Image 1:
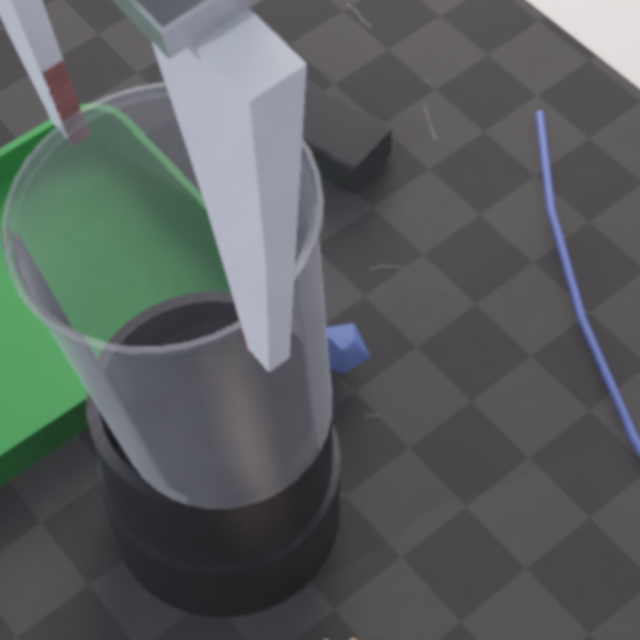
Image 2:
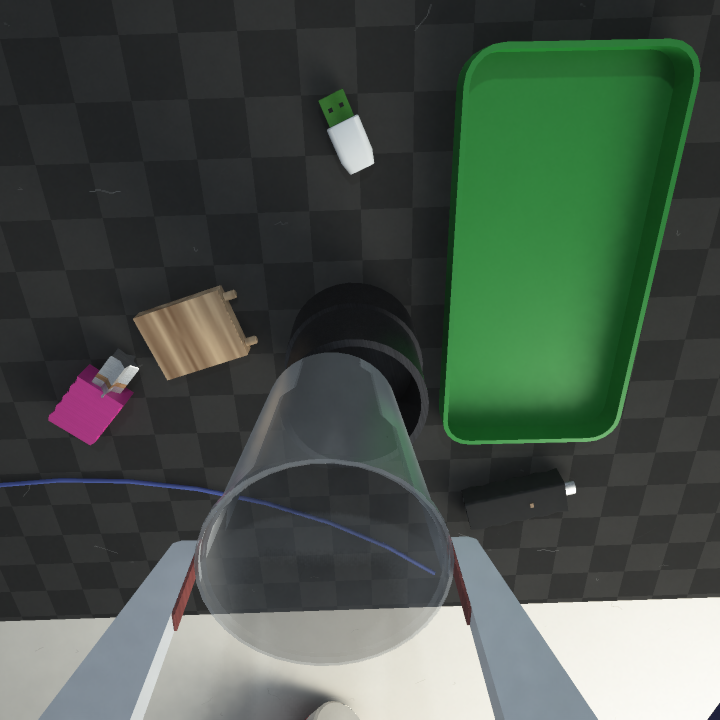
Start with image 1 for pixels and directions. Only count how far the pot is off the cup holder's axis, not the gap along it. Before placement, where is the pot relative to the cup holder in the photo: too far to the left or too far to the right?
It's too far to the right.
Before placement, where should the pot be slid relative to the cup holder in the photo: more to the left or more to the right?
It should be slid more to the left.
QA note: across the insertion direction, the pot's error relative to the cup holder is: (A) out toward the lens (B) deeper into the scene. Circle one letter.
A
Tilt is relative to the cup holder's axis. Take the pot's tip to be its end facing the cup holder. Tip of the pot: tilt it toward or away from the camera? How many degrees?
Toward, 2°
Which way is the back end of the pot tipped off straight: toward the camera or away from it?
The back end is tipped toward the camera.
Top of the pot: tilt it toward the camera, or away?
Away
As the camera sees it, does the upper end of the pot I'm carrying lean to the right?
No
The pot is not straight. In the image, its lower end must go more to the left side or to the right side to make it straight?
left
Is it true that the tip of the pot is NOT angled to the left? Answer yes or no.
yes
